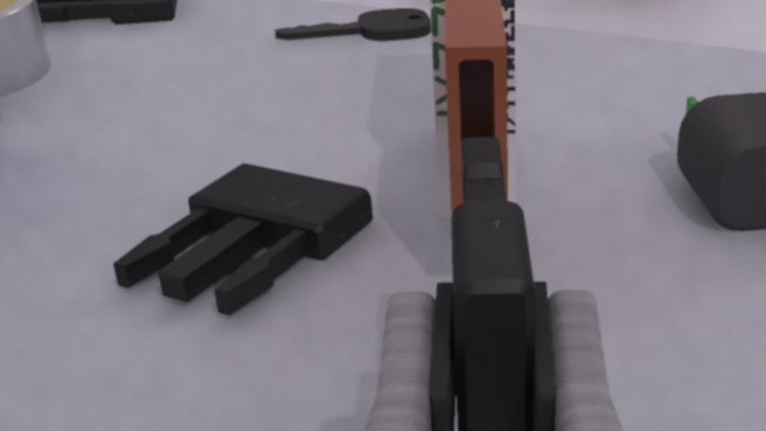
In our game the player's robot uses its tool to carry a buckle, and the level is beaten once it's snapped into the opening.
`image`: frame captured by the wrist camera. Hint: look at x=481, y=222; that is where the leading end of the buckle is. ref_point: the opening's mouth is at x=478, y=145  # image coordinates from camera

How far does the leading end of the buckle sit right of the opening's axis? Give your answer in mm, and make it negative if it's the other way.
0.0

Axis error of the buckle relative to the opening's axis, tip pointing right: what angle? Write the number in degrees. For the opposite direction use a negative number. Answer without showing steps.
-1

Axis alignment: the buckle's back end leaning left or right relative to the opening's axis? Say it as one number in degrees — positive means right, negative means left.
+1

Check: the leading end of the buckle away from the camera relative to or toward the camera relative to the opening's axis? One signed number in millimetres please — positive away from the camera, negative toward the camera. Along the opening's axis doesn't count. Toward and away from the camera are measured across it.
-1.9

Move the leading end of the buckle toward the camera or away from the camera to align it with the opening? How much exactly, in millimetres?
Away, 1.9 mm

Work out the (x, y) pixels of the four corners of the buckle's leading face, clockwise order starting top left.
x=461, y=137, x=499, y=136, x=500, y=300, x=465, y=301

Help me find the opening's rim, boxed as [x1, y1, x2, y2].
[458, 59, 496, 223]

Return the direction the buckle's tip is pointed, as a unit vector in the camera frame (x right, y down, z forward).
[-0.05, -0.54, 0.84]

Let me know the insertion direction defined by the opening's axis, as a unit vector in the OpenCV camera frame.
[-0.04, -0.53, 0.85]

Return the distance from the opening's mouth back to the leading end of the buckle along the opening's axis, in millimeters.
29.5 mm

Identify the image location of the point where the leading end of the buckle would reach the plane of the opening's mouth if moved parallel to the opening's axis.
x=477, y=133

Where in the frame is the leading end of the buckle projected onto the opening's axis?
x=482, y=235
